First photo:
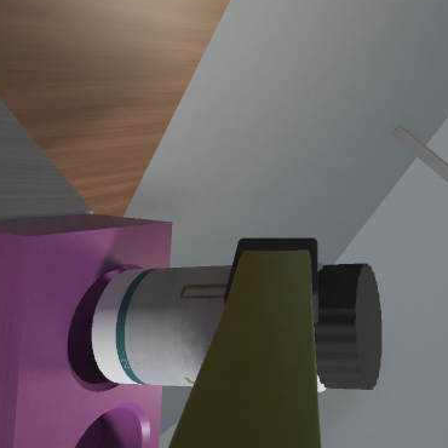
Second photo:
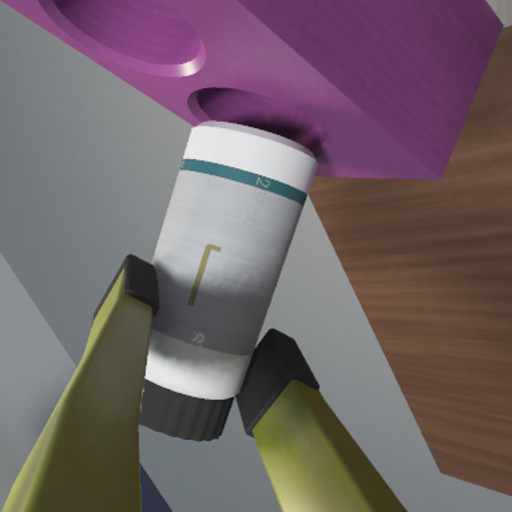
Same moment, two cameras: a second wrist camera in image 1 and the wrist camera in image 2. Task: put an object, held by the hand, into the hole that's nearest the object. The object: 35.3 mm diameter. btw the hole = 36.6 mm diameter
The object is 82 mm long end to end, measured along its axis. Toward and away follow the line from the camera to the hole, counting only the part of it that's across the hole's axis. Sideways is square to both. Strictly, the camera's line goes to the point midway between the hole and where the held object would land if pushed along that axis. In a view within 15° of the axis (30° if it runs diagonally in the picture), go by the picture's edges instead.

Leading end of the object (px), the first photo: [125, 324]
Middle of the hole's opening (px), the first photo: [117, 325]
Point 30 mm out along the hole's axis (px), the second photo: [217, 230]
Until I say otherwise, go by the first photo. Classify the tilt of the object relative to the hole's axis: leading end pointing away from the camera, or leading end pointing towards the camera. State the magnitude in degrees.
1° towards
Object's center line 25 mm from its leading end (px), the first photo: [192, 324]
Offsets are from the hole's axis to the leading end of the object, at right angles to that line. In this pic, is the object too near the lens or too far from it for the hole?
Too near
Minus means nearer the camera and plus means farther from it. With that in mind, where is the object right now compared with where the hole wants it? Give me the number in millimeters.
-0.7 mm
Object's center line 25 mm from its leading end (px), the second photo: [227, 229]
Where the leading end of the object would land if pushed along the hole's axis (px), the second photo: [260, 128]
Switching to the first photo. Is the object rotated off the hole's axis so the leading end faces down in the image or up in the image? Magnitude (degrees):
9° down
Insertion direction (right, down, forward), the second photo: [0.36, -0.93, -0.04]
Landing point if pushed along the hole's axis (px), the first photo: [117, 322]
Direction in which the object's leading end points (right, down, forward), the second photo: [0.28, -0.94, -0.18]
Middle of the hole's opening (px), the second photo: [257, 126]
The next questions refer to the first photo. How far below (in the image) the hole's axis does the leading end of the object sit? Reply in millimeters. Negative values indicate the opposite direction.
-0.9
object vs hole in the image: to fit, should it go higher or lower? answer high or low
low
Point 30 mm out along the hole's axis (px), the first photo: [193, 341]
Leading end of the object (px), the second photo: [256, 140]
